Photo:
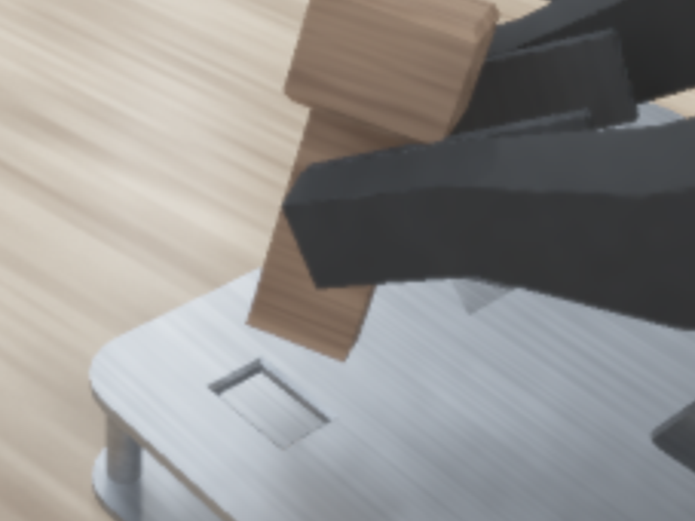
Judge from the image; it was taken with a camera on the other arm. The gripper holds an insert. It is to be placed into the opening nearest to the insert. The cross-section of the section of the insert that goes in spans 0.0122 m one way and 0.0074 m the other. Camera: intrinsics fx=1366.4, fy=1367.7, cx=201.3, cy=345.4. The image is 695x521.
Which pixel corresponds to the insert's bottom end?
[302, 331]
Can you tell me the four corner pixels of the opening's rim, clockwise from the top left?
[212, 386], [261, 360], [331, 416], [282, 444]
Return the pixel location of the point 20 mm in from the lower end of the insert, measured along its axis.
[353, 175]
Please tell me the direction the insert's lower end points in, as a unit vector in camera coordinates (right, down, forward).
[-0.25, 0.85, 0.46]
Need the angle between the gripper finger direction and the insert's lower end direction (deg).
57.4
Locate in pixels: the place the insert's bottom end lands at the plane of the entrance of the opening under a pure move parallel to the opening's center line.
[293, 415]
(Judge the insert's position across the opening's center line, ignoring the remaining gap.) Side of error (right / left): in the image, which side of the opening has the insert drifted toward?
Right
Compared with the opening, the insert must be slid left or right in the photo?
Left
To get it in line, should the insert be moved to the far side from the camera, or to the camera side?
To the far side from the camera, 2.1 mm.
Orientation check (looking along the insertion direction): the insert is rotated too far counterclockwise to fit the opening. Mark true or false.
True
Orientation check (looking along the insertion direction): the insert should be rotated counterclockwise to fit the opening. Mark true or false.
False
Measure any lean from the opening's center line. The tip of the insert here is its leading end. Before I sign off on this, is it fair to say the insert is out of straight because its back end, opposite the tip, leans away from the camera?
Yes
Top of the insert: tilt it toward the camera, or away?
Toward
